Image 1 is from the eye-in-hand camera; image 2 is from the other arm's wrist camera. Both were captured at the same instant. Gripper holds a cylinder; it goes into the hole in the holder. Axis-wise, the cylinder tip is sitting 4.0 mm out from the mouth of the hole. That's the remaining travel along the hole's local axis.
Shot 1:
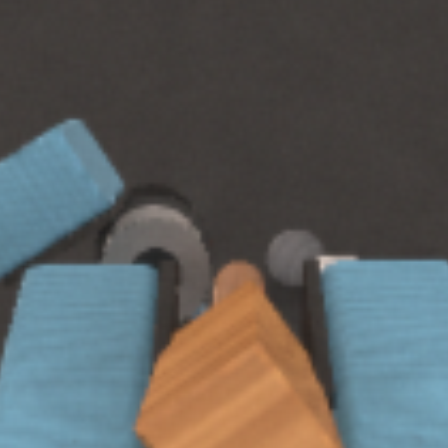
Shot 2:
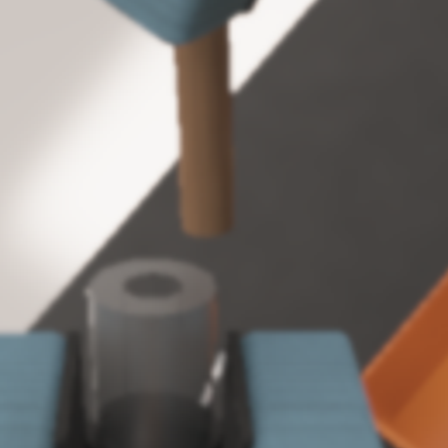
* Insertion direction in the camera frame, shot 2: [0.01, 0.85, 0.52]
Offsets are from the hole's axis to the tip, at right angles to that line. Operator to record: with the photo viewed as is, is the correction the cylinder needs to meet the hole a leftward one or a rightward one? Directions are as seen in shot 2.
Leftward
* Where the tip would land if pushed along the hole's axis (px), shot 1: [236, 281]
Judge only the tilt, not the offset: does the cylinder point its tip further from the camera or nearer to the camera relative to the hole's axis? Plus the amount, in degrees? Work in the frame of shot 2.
4° further
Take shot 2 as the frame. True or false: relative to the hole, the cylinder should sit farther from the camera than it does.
False
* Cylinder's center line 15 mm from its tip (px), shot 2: [203, 101]
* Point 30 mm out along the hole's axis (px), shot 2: [149, 2]
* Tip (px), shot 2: [208, 225]
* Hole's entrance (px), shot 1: [156, 273]
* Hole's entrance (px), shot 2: [152, 285]
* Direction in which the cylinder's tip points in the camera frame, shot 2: [0.07, 0.81, 0.58]
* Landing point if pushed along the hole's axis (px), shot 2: [207, 255]
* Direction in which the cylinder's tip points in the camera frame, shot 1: [-0.03, -0.18, 0.98]
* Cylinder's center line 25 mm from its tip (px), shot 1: [239, 320]
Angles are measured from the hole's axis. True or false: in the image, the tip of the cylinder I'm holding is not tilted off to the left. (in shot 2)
True
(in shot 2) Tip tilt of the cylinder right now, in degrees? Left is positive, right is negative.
-4°
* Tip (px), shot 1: [239, 285]
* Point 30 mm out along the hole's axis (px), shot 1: [161, 316]
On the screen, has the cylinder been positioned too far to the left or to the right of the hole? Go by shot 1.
It has been positioned too far to the right.
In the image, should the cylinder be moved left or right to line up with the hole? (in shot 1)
Left
